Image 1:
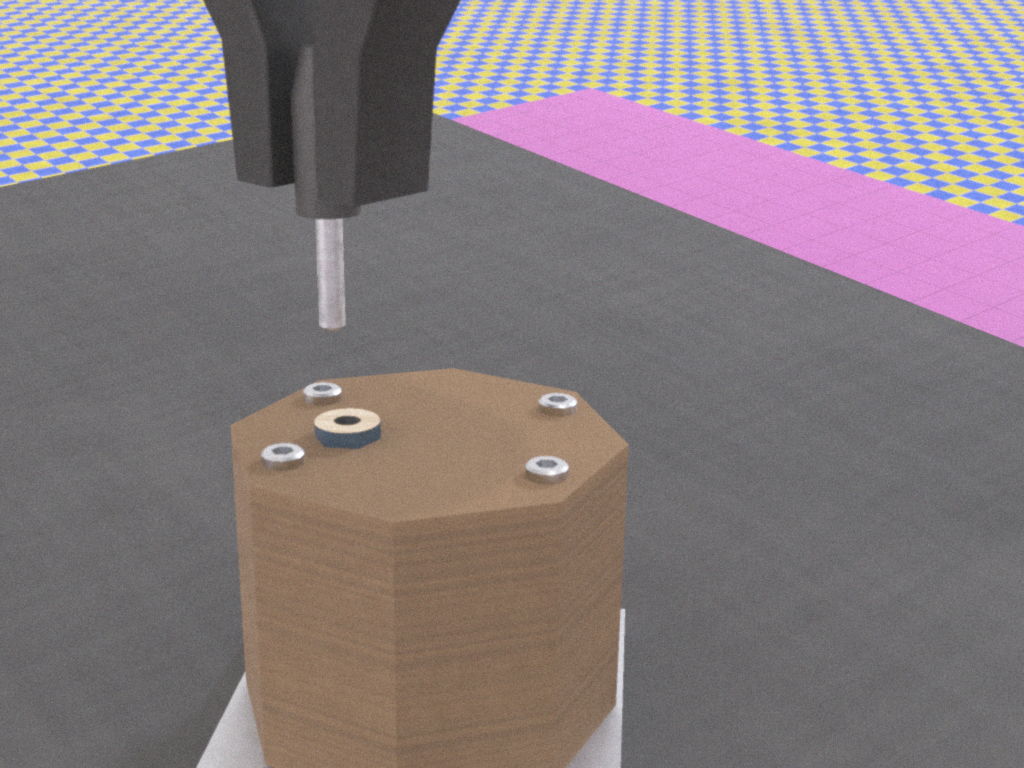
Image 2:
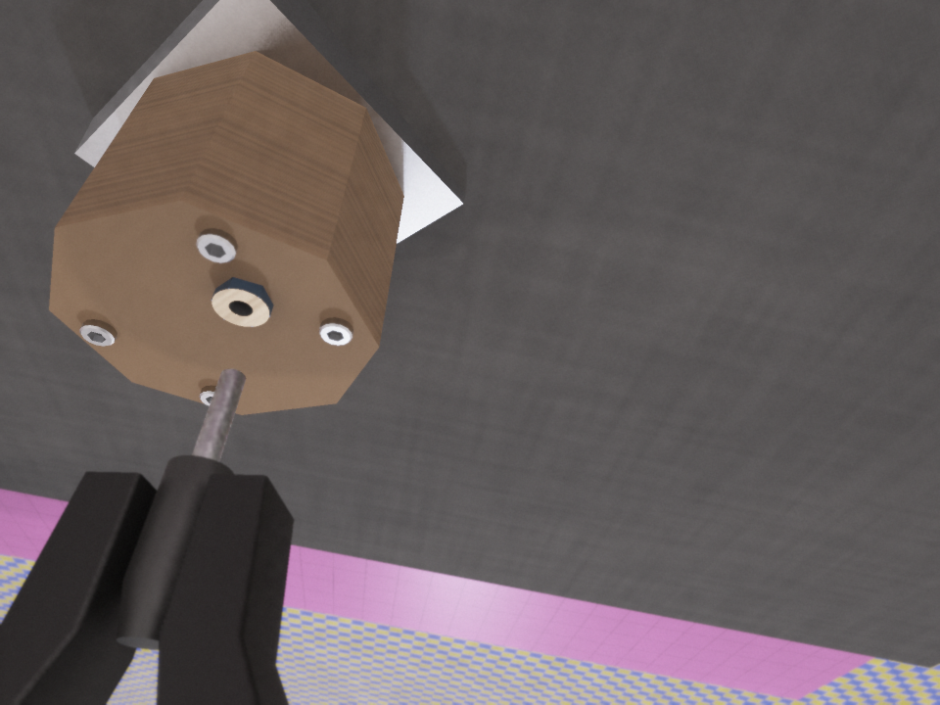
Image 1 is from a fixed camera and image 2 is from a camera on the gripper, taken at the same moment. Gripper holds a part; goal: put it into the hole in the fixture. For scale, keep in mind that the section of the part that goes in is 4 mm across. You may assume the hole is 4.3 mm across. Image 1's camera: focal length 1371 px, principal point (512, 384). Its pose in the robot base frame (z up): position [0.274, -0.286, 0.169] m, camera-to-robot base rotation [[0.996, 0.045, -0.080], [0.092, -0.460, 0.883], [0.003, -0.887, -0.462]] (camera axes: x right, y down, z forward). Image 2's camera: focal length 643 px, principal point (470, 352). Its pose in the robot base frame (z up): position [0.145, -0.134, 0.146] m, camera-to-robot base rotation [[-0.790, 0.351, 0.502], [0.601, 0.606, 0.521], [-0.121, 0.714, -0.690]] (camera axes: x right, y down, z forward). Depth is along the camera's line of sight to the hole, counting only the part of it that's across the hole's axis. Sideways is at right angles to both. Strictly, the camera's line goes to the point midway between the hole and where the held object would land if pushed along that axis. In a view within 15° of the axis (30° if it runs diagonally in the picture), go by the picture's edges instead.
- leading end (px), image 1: (332, 328)
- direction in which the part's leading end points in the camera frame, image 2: [0.05, -0.78, 0.62]
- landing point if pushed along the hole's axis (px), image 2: (256, 308)
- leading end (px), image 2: (234, 373)
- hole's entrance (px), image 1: (347, 420)
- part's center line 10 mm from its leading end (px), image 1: (330, 264)

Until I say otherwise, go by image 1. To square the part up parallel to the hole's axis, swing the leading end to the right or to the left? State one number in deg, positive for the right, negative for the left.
0
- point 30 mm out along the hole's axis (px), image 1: (341, 230)
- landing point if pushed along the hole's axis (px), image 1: (335, 416)
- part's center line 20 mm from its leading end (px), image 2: (197, 483)
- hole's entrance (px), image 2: (240, 308)

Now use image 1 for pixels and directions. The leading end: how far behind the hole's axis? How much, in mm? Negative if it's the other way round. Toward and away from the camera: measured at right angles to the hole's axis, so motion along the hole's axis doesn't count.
2.1

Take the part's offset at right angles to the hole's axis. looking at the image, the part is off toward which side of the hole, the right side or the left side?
the left side

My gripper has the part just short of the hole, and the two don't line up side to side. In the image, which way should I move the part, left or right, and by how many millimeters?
Right, 1.8 mm

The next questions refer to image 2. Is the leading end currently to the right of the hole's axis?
yes

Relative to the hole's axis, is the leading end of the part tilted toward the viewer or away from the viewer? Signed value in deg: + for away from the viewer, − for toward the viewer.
0

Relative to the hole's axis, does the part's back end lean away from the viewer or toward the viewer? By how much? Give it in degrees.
0 deg
